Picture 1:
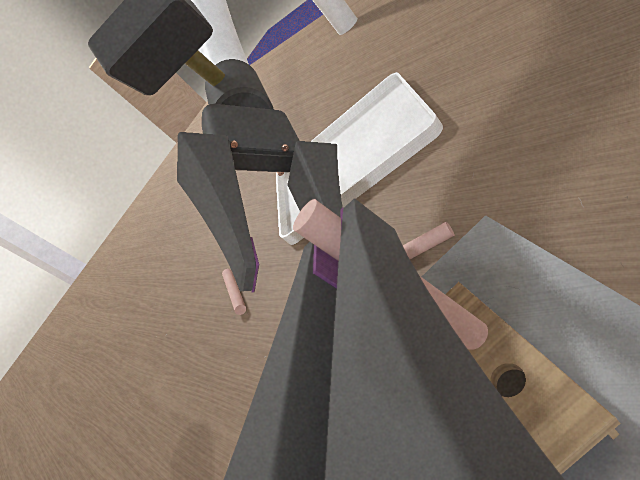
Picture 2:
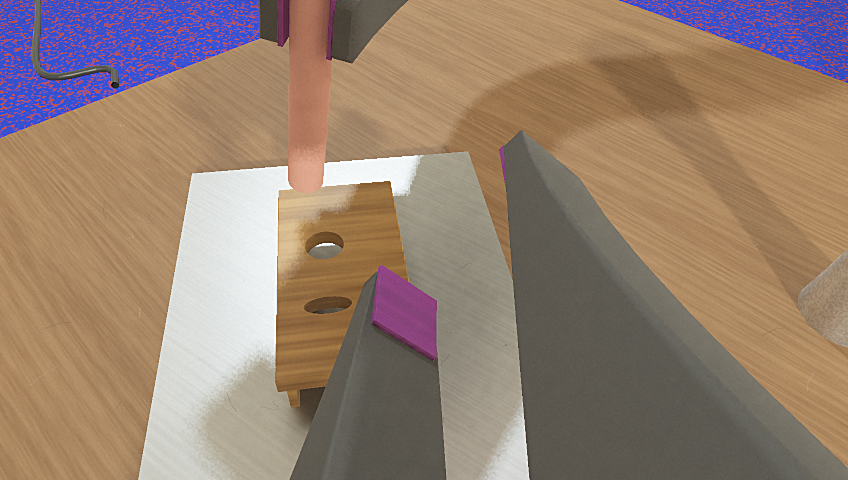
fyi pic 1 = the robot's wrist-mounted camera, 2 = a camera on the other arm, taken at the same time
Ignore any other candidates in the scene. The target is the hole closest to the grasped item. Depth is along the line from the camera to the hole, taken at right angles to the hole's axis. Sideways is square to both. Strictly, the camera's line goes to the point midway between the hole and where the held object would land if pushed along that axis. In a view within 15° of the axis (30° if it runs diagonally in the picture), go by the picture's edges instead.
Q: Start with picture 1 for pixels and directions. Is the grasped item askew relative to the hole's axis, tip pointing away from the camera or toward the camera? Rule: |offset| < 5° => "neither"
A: Toward
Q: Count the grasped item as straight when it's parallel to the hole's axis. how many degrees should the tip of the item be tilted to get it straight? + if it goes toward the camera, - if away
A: -9°
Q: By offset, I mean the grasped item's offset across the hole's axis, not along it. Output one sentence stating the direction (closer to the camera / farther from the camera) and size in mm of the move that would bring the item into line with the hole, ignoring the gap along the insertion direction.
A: Move it 1.8 mm closer to the camera.
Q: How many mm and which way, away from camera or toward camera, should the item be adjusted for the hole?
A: 1.8 mm toward the camera.
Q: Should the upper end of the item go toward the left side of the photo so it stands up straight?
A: No
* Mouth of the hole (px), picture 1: x=507, y=379
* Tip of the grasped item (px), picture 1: x=474, y=335
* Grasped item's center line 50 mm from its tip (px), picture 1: x=379, y=267
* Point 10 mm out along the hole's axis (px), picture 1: x=497, y=369
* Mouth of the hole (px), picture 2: x=324, y=245
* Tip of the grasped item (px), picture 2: x=305, y=179
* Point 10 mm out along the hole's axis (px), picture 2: x=321, y=225
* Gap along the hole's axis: 3.32 cm
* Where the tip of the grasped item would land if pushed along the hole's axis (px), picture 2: x=316, y=249
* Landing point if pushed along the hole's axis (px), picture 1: x=510, y=371
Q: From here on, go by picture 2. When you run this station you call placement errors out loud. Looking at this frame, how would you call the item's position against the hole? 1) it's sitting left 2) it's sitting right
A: 1
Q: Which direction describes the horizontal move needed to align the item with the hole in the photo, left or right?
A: Right
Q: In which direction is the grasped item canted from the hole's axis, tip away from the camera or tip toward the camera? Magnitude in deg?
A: Away, 9°
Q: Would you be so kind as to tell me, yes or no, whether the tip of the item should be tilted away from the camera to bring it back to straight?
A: No
